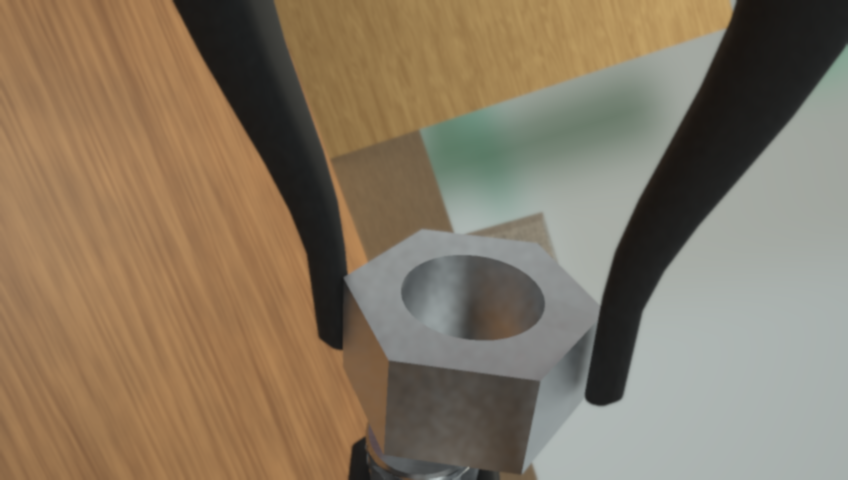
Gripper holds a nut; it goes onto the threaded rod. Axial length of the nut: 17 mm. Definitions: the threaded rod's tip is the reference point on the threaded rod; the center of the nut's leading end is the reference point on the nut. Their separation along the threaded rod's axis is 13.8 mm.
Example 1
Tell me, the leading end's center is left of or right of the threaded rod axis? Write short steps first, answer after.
Leading end at (461, 384), threaded rod at (422, 428)
Gap along the axis ≈ 13.8 mm
Pushed straight on, it lands at (460, 441)
Its miss has a component of 37.6 px right
Scale that way ≈ 6.02 px/mm
Offset = 37.6 / 6.02 = 6.2 mm
Answer: right
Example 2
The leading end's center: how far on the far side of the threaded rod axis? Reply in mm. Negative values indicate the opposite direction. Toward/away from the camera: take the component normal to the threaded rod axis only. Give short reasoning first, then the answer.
Leading end at (461, 384), threaded rod at (422, 428)
Gap along the axis ≈ 13.8 mm
Pushed straight on, it lands at (460, 441)
Its miss has a component of 12.6 px closer to the camera
Scale that way ≈ 4.92 px/mm
Offset = 12.6 / 4.92 = 2.6 mm
Answer: -2.6
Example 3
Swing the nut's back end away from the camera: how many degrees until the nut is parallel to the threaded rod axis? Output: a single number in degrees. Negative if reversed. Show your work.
Leading end at (461, 384)
10 mm back along its center line: (467, 332)
If it were straight, that would be at (462, 336)
The difference has a component of 4.3 px farther from the camera
At about 4.86 px/mm, that's 4.3 / 4.86 = 0.9 mm
Its back end leans asin(0.9 / 10) = 5° that way, so its leading end points closer to the camera
Answer: -5
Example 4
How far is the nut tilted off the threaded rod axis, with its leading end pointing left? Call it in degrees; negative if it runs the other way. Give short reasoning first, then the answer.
Leading end at (461, 384)
10 mm back along its center line: (467, 332)
If it were straight, that would be at (462, 336)
The difference has a component of 5.4 px right
At about 6.9 px/mm, that's 5.4 / 6.9 = 0.8 mm
Its back end leans asin(0.8 / 10) = 5° that way, so its leading end points left
Answer: 5
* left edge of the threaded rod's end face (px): (368, 427)
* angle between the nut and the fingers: 7°
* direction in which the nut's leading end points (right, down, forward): [-0.07, 0.85, 0.52]
